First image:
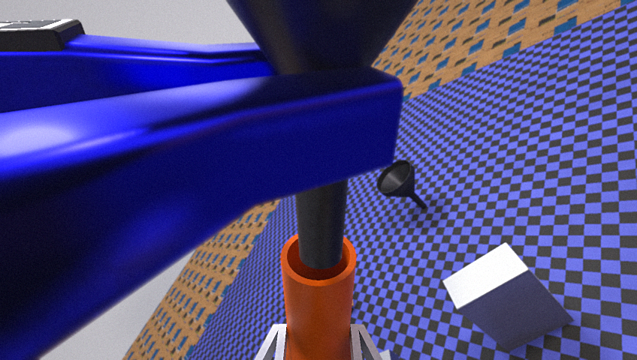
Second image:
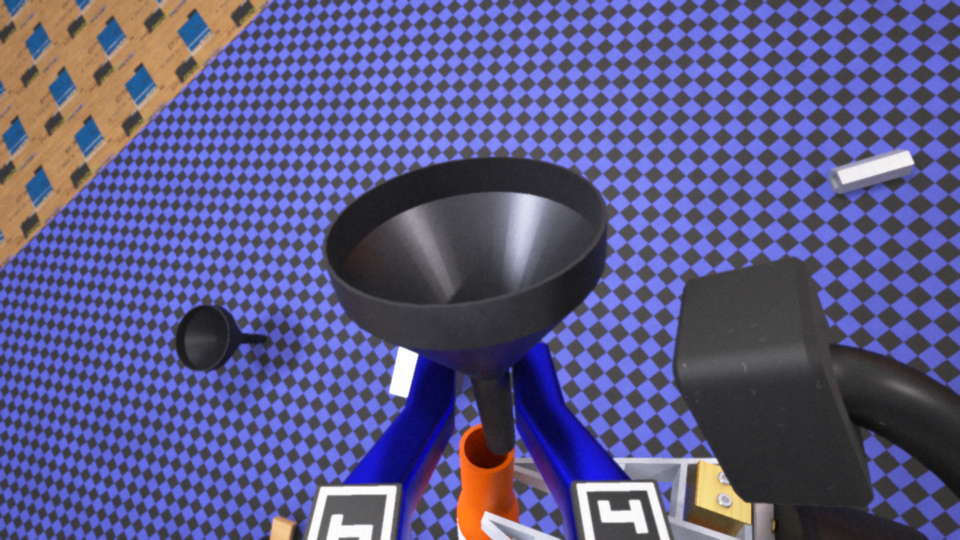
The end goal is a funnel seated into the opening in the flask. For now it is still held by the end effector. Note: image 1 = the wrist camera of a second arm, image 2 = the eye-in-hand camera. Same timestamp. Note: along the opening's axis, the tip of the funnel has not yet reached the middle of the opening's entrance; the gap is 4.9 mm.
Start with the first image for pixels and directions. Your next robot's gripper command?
Tilt the funnel's tail end 7° towards the camera, pivoting on its tip. Move the funnel 4.6 mm away from the camera. Then slide it straight in.
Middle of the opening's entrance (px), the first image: x=318, y=254
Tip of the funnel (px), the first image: x=320, y=254
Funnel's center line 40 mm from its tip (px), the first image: x=321, y=49
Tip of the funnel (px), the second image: x=501, y=441
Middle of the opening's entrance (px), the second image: x=487, y=447
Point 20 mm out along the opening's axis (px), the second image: x=486, y=408
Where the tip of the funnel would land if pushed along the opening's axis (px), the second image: x=501, y=450
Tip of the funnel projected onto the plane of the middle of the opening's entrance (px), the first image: x=320, y=270
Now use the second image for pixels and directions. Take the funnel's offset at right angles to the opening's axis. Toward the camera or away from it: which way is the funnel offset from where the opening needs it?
Toward
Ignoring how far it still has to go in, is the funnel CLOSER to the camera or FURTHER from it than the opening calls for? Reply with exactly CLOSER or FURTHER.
CLOSER
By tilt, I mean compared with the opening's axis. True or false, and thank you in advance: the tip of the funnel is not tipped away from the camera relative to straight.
True
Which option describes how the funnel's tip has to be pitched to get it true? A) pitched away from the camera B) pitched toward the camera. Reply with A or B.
A
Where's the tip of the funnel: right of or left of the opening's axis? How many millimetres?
Right, 4.4 mm
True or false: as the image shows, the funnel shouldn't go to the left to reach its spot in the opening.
False
